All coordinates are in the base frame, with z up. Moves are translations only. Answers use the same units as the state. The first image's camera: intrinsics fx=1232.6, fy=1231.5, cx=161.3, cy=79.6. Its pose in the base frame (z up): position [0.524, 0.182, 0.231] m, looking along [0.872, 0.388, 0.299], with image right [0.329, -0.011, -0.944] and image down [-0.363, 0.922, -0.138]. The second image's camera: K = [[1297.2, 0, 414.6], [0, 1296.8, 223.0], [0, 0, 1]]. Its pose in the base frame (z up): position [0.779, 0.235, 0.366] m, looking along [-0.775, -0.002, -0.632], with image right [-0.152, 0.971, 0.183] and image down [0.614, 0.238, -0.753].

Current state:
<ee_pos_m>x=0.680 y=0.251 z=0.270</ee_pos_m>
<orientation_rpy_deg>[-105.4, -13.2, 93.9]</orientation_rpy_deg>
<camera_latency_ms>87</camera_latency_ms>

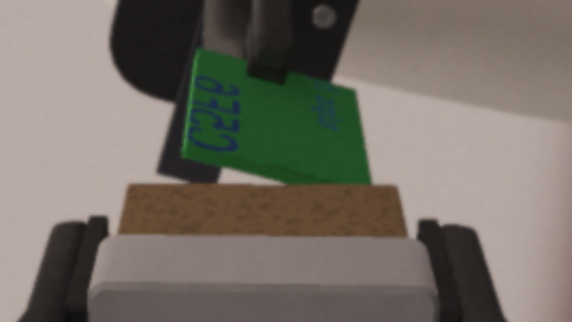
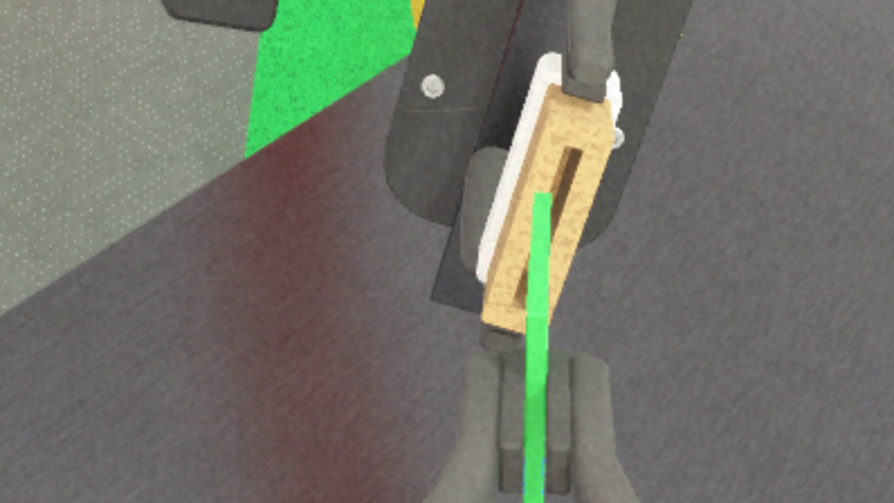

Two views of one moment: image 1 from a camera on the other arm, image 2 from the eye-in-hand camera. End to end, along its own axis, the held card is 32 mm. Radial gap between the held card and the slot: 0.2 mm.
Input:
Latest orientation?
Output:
[-105.4, -13.2, 93.9]
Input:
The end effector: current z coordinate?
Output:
0.270 m
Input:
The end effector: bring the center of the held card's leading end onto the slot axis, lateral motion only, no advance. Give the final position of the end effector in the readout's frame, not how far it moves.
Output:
x=0.679 y=0.251 z=0.272
